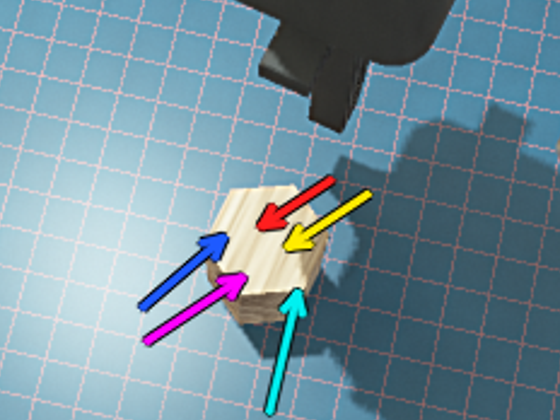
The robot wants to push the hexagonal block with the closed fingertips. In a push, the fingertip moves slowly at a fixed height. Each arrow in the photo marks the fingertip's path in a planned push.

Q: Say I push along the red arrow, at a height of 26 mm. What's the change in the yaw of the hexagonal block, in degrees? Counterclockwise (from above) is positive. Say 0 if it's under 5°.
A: 33
